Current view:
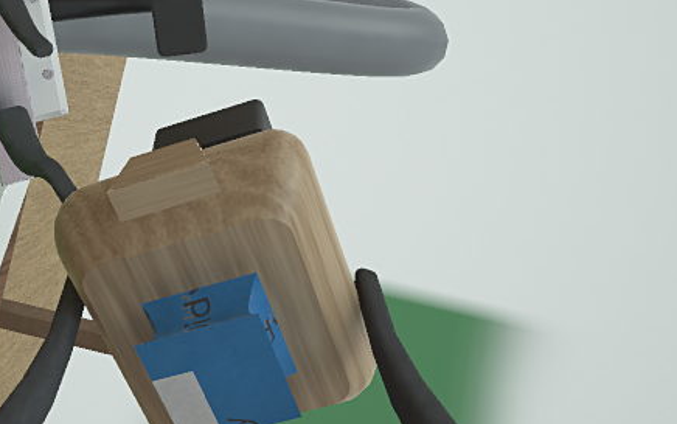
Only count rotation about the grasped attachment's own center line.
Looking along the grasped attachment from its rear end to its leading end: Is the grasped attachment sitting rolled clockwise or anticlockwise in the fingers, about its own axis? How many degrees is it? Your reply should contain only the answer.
anticlockwise, 19°
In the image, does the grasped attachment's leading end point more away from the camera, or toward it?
away
